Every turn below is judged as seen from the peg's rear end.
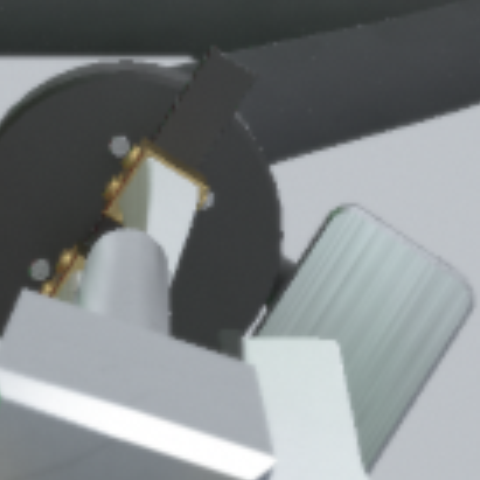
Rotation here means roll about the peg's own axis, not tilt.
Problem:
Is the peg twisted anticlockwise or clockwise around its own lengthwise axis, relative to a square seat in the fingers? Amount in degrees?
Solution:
19 degrees clockwise

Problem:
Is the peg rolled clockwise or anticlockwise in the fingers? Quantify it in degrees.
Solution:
19 degrees clockwise
